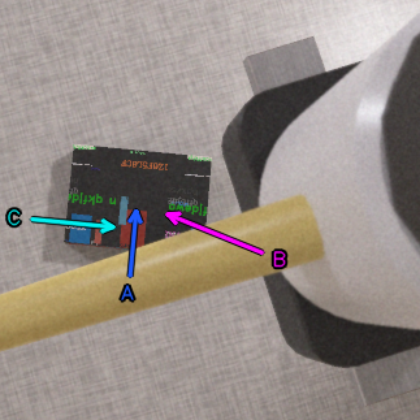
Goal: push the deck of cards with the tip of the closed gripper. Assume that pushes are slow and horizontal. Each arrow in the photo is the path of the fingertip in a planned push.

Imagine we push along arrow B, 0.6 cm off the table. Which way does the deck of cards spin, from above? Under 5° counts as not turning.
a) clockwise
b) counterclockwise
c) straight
c
